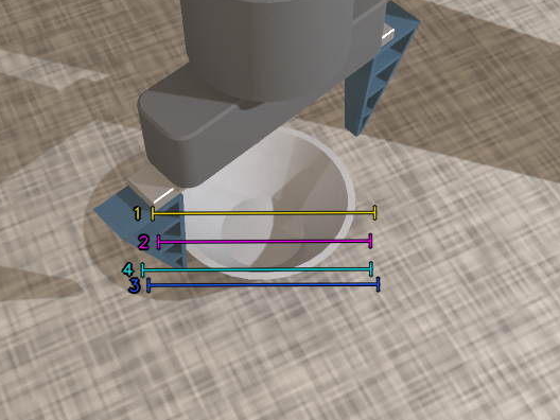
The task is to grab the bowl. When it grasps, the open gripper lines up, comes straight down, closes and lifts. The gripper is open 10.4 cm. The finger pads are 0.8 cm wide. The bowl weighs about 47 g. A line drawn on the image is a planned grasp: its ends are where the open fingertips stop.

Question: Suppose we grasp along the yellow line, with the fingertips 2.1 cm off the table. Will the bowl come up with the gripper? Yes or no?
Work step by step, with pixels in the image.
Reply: Open fingertips: (152, 213) and (374, 212)
Way in: clear.
The fingers overlap it by 1.2 cm from their tips.
Width at the pads: 8.4 cm
Once gripped, the pads press on it head-on.
Weight: about 47 g
Center of mass: (262, 219), 0.2 cm horizontally from the middle of where it's gripped
The pads can hold that.
Answer: Yes
